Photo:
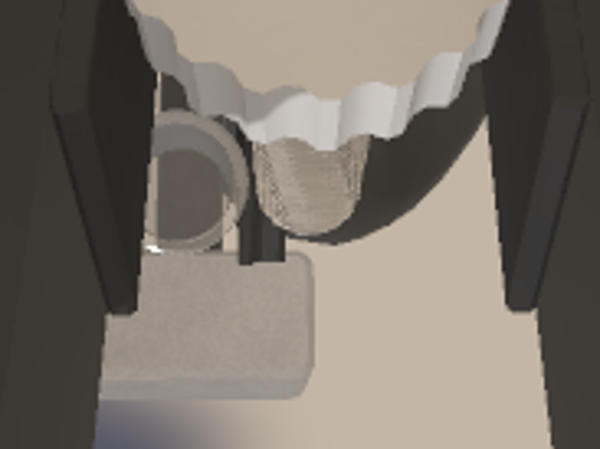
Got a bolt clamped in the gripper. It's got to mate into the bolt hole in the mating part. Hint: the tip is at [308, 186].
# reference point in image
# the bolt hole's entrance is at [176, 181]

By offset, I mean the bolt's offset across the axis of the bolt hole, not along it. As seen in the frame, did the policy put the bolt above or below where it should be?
Below
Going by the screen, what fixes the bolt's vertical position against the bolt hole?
Bring it higher
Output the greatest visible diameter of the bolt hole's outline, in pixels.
118 px
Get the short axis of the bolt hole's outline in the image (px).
116 px
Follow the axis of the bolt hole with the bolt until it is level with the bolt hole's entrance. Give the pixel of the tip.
[304, 188]
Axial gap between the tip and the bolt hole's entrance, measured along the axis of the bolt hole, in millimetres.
Unclear when looking along the axis: about 3 to 17 mm. A side view would settle it.
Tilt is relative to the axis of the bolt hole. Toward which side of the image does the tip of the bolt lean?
Right
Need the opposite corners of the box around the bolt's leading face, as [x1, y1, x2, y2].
[258, 138, 359, 235]
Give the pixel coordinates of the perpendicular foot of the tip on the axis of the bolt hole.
[175, 178]
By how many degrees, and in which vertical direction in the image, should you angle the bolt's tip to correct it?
14° up
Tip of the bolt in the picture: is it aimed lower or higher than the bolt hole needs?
lower
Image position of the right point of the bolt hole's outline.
[234, 181]
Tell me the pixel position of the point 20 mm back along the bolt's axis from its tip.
[311, 111]
